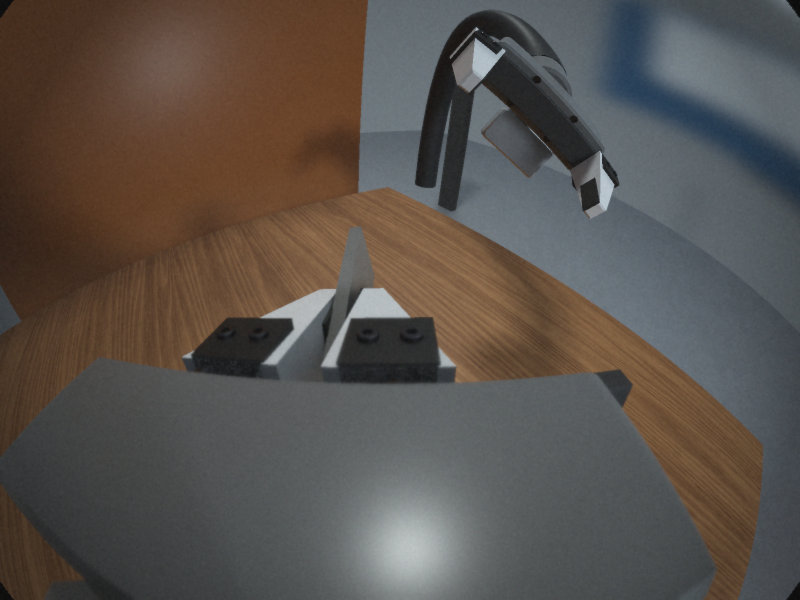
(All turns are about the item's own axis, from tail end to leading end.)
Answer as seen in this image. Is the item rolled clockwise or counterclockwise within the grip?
counterclockwise

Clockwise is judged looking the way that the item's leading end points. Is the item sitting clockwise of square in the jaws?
no
